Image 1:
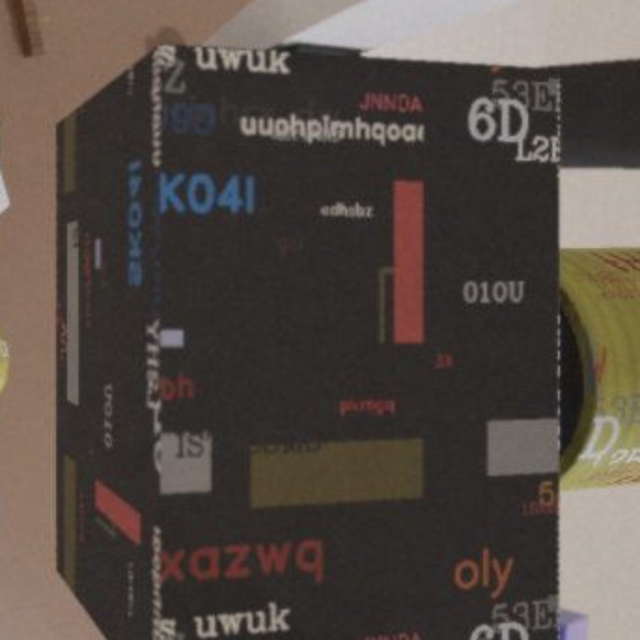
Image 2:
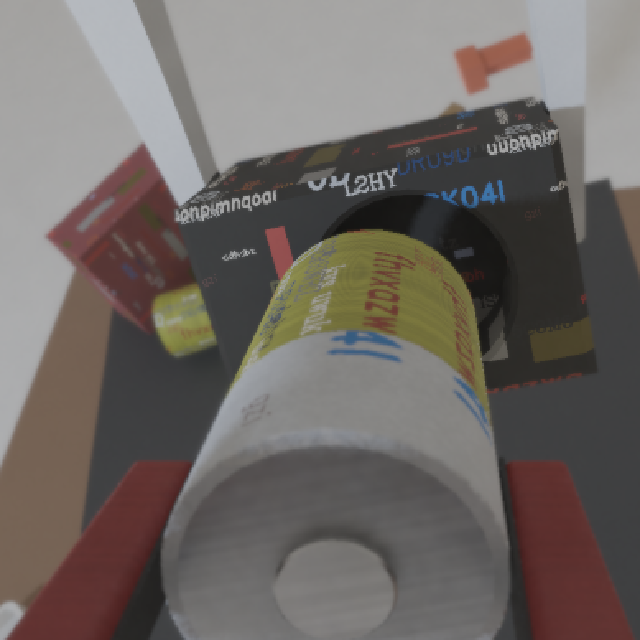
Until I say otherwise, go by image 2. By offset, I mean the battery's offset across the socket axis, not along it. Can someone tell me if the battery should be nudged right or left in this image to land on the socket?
It should be nudged right.
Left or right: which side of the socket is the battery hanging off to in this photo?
left
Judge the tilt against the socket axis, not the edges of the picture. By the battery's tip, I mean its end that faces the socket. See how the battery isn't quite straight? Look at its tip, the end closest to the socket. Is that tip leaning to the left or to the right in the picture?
Left
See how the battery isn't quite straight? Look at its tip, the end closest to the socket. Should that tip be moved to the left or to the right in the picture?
Right
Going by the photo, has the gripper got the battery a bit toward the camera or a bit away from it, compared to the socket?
A bit away from the camera, 3.7 mm.
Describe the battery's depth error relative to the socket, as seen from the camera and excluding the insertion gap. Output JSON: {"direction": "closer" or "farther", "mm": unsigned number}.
{"direction": "farther", "mm": 3.7}
